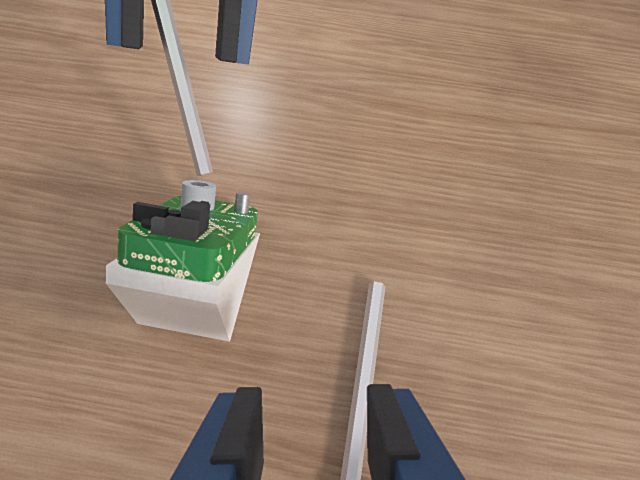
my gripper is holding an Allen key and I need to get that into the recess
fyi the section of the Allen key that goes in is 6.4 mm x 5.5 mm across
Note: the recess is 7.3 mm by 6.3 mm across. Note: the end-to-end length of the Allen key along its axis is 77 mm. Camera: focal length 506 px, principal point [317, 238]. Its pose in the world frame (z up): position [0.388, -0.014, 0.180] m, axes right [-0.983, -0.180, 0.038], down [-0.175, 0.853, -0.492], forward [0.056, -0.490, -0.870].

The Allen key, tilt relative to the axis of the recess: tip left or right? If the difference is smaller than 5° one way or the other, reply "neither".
right
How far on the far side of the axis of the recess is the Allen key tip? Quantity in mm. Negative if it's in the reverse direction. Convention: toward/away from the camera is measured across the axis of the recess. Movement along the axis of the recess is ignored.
+8
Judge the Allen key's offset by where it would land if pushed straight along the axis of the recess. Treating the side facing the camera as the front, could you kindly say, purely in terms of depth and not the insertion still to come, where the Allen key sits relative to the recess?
Behind it
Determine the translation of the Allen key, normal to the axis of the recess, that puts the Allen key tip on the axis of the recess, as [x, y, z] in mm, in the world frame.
[-0.6, 5.7, 5.4]
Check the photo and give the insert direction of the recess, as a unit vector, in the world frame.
[0.00, 0.69, -0.73]
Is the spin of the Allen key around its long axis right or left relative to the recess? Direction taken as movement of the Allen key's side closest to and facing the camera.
right
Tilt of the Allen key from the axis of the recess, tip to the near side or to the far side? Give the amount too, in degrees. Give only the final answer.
7° to the near side
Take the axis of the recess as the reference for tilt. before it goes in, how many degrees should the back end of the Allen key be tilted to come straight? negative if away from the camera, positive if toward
+7°
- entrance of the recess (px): [199, 184]
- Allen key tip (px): [205, 174]
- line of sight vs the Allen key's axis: 85°
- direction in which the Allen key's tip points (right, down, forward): [0.20, 0.95, 0.25]
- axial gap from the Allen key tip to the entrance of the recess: 2 mm
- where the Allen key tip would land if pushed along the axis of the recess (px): [204, 180]
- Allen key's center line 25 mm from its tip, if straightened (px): [210, 108]
